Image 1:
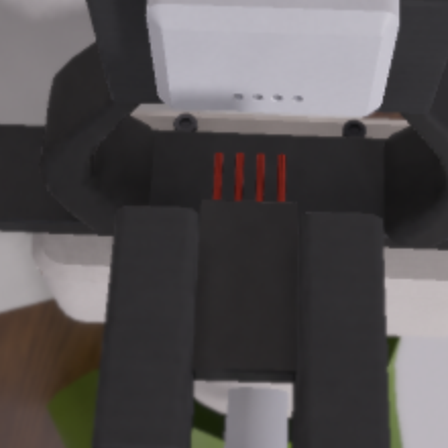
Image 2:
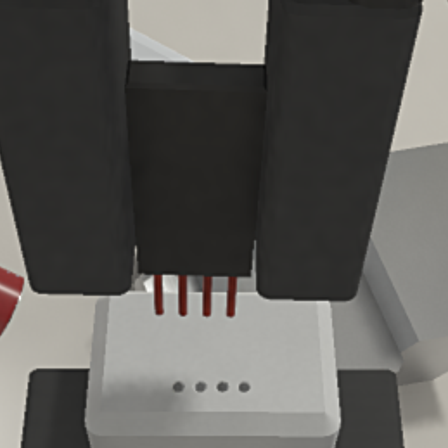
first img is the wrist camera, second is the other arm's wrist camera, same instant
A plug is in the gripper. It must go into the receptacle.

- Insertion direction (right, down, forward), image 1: [0.05, -0.91, 0.40]
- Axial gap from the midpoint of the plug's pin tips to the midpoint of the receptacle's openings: 10.2 mm
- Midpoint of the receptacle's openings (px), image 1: (267, 98)
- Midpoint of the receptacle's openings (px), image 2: (210, 386)
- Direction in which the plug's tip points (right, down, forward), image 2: [-0.03, 0.56, 0.83]
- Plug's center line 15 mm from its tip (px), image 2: (195, 206)
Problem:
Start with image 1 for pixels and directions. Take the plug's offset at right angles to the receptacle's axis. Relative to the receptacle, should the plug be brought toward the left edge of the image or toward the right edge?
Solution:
It should be brought toward the right edge.
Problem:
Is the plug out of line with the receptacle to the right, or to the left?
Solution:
left
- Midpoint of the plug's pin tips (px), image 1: (250, 155)
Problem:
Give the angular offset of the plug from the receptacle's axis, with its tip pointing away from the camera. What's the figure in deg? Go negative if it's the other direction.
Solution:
3
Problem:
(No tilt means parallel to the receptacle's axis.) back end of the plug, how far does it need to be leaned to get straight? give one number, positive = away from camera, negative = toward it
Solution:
+3°
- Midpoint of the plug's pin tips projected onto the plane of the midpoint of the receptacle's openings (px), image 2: (196, 366)
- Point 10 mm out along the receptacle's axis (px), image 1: (264, 166)
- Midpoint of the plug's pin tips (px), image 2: (194, 313)
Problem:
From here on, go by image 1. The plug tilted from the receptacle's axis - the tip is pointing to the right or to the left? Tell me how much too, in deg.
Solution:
1° left
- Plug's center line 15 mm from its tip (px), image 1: (247, 265)
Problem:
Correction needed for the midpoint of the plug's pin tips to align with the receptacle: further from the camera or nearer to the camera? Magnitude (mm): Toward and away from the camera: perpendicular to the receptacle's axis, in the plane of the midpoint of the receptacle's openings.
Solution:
2.8 mm further
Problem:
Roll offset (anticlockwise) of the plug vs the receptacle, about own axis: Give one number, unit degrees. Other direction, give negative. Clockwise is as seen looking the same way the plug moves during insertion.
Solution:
-1
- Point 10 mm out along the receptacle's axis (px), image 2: (210, 335)
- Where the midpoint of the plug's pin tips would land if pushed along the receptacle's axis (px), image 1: (254, 85)
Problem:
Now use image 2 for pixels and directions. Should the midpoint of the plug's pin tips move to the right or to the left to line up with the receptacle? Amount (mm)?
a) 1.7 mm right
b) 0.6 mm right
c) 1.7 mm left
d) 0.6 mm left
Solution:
a
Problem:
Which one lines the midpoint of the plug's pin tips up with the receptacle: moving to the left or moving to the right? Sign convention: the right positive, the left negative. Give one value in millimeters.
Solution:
1.7
